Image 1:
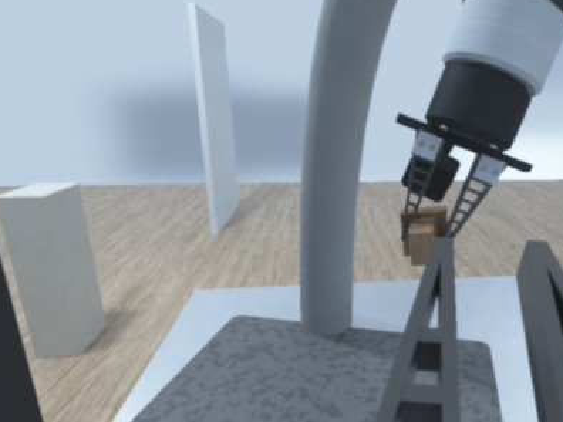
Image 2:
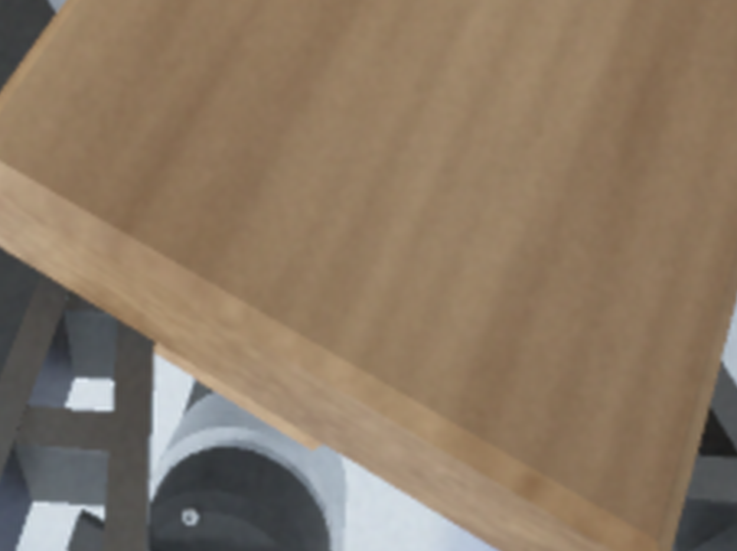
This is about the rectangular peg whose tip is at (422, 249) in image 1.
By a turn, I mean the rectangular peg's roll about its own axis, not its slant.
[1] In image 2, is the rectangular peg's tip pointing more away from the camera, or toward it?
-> Away
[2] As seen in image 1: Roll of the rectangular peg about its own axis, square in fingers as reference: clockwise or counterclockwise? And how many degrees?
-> Counterclockwise, 27 degrees
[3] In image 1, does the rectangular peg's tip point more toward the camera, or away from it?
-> Toward
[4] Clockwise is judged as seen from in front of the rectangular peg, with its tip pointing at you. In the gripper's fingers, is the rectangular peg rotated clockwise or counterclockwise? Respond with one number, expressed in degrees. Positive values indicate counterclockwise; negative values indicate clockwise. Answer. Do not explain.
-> 27
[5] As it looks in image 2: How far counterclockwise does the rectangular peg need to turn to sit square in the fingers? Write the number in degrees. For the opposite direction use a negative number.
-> 27
